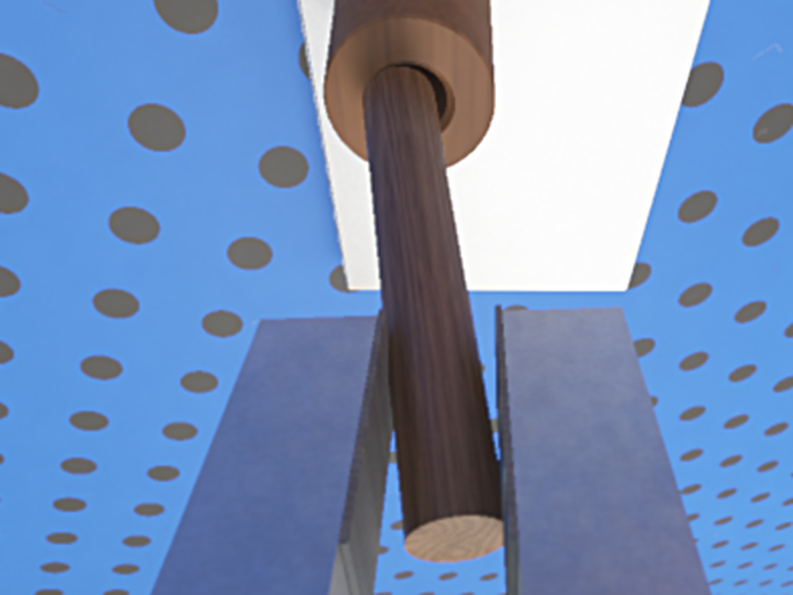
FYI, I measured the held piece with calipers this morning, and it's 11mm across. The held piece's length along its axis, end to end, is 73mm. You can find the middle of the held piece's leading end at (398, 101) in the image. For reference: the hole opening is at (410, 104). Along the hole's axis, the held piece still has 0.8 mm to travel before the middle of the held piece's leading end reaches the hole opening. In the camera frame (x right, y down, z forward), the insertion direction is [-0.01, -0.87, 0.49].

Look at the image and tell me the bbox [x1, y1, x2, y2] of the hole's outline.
[372, 68, 447, 137]
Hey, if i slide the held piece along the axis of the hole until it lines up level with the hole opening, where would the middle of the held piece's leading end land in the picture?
(398, 98)
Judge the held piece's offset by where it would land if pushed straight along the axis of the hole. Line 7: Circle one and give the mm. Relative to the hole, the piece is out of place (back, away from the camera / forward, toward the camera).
Forward, toward the camera, 1 mm
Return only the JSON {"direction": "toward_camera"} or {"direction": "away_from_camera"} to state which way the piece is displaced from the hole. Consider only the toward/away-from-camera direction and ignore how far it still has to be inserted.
{"direction": "toward_camera"}
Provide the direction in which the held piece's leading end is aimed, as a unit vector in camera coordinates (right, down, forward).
[-0.12, -0.86, 0.50]
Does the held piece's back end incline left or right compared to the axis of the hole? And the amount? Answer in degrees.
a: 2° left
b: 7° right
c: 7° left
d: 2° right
b
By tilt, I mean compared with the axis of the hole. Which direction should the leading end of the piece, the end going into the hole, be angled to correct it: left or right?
right
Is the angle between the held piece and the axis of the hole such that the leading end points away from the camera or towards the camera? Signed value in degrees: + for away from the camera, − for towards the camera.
1
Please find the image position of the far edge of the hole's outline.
(408, 137)
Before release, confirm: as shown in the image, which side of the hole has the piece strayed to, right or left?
Left
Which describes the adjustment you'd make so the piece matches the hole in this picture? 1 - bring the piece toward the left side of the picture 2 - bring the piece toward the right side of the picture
2
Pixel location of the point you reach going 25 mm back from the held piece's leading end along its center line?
(414, 216)
